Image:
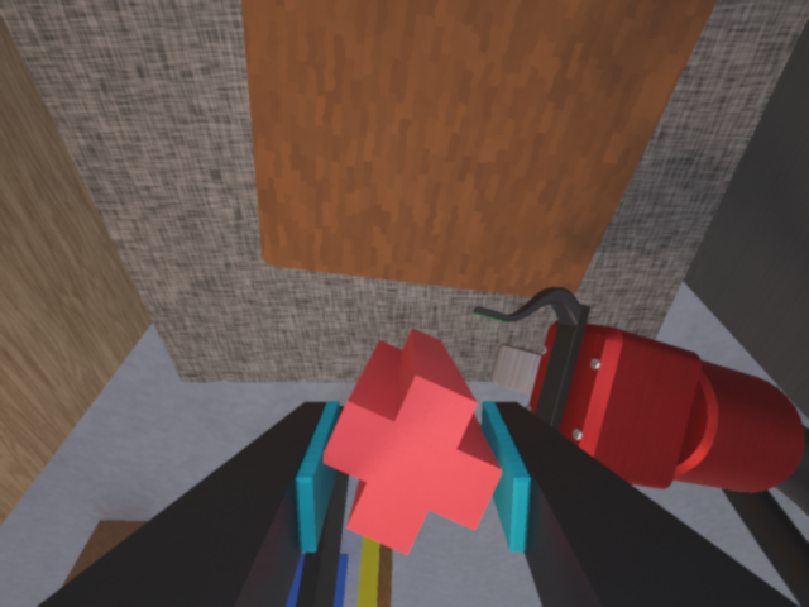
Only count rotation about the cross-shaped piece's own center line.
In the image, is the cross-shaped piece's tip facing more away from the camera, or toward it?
away

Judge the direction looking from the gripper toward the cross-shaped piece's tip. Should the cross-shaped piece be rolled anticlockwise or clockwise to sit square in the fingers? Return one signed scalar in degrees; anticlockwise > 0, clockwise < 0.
24

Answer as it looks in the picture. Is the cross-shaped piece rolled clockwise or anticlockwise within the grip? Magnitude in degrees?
clockwise, 24 degrees
